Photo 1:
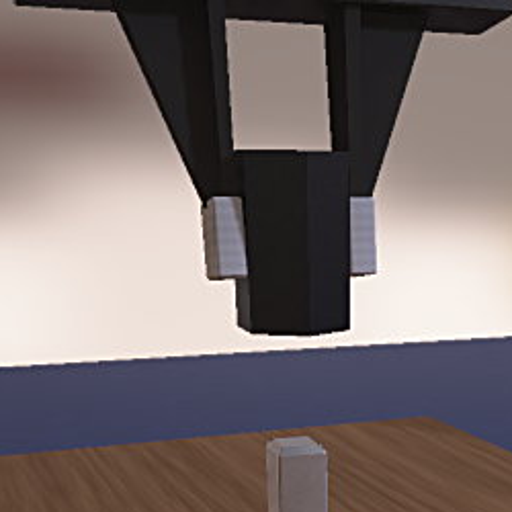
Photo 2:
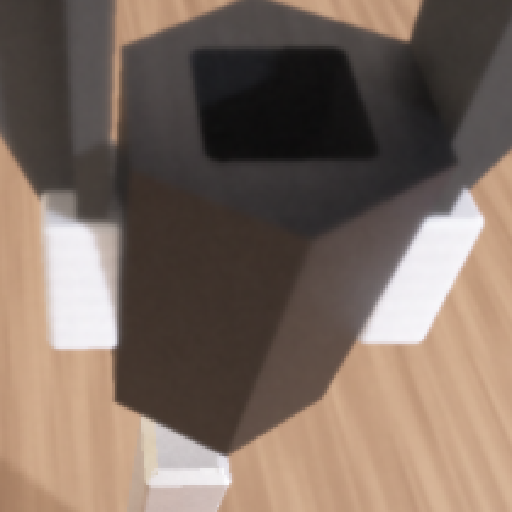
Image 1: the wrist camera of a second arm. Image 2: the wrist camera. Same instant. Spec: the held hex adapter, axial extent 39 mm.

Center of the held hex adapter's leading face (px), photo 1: (293, 328)
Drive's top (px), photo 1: (295, 441)
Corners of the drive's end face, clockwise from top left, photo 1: (269, 438), (309, 435), (322, 444), (281, 448)
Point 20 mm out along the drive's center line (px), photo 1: (293, 360)
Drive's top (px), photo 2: (185, 440)
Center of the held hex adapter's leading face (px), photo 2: (210, 349)
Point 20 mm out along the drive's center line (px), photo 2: (202, 378)
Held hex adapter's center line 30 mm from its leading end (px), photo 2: (258, 177)
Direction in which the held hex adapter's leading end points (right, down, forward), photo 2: [0.00, 0.57, 0.82]
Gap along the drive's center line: 27 mm
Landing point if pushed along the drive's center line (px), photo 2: (185, 440)
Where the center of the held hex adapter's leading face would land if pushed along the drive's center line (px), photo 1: (295, 441)
